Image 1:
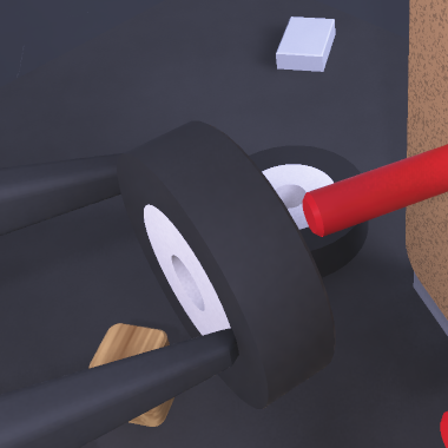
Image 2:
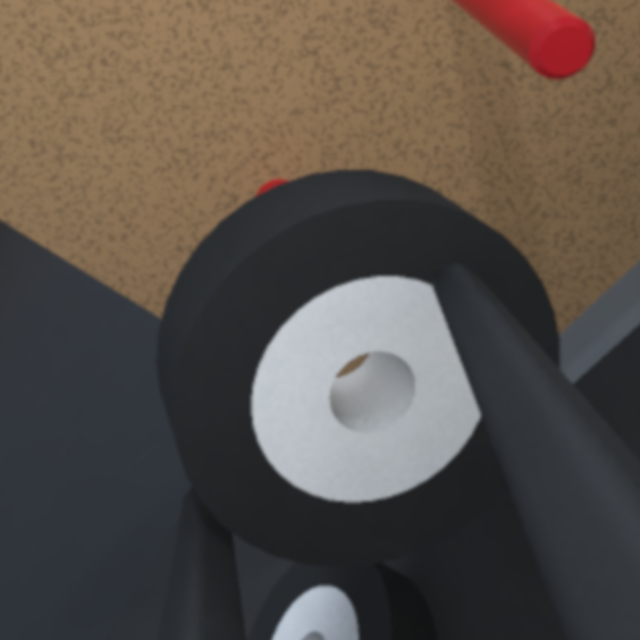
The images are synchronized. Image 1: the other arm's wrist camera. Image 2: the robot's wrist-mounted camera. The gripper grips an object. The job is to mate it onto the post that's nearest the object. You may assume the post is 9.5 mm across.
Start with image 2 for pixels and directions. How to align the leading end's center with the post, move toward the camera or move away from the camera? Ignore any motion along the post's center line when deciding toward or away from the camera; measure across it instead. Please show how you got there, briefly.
Image 2: leading end at (335, 341), post at (311, 317)
Image 1: leading end at (255, 245), post at (309, 216)
Let g be the gap along the axis, d the offset away from image 2's camera, and s the offset to the right in image 2
s ≈ 2.3 mm
In image 2 it looks 4.1 mm out along the axis: 0.58 g + 0.81 d - 0.01 s = 4.1
In image 1 it looks 11.6 mm out along the axis: 0.97 g + 0.24 d - 0.03 s = 11.6
Solving: g = 13.1 mm, d = -4.3 mm
Final answer: away

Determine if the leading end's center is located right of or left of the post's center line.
right

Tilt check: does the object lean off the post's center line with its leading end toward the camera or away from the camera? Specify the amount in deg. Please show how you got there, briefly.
Leading end at (335, 341)
10 mm back along its center line: (359, 375)
If it were straight, that would be at (348, 385)
The difference has a component of 6.4 px toward the camera
At about 5.93 px/mm, that's 6.4 / 5.93 = 1.1 mm
Its rear end leans asin(1.1 / 10) = 6° that way, so its leading end points away from the camera
Final answer: away, 6°

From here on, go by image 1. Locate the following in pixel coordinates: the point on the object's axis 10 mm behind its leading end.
(210, 270)

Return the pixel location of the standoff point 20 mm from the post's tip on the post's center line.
(214, 249)

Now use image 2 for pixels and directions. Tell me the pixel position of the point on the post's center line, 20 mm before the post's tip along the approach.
(335, 399)

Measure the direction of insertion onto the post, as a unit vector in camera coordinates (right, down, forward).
[-0.02, -0.40, 0.92]

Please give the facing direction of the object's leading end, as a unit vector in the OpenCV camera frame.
[-0.16, -0.24, 0.96]

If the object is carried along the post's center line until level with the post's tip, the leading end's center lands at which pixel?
(319, 292)

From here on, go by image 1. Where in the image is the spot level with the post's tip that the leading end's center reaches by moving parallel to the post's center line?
(317, 222)

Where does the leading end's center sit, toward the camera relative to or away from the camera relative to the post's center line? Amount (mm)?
toward, 4.5 mm
